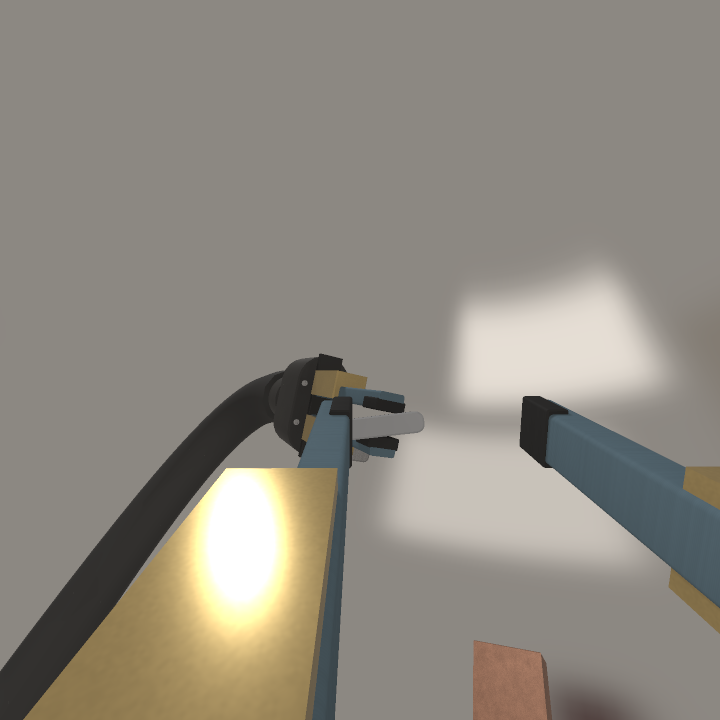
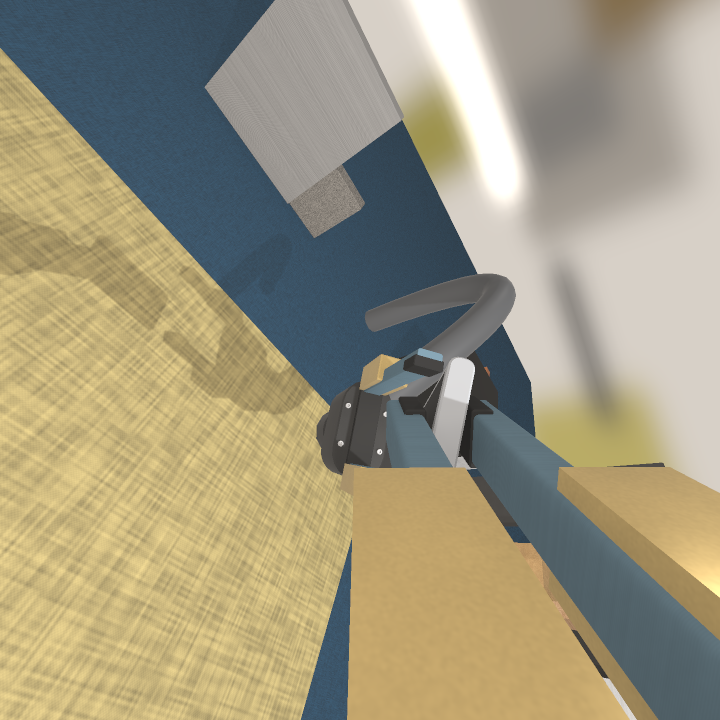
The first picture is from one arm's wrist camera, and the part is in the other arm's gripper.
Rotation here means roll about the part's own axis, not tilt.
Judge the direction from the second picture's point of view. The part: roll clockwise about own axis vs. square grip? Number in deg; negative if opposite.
+18

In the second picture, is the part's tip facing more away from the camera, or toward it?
away

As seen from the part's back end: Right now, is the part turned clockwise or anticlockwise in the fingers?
clockwise
